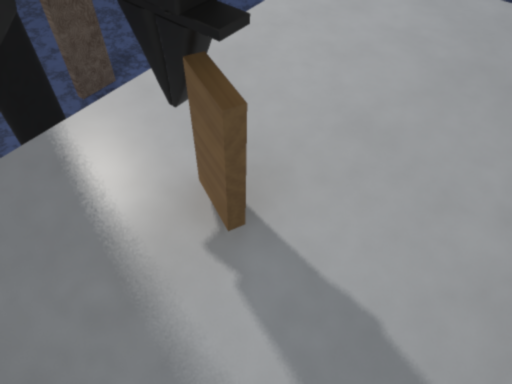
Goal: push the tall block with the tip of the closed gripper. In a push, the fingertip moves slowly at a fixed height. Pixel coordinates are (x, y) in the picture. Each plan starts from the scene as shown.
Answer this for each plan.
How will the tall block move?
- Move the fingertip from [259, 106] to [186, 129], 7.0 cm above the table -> It starts to tip over.
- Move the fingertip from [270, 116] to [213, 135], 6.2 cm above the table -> It starts to tip over.
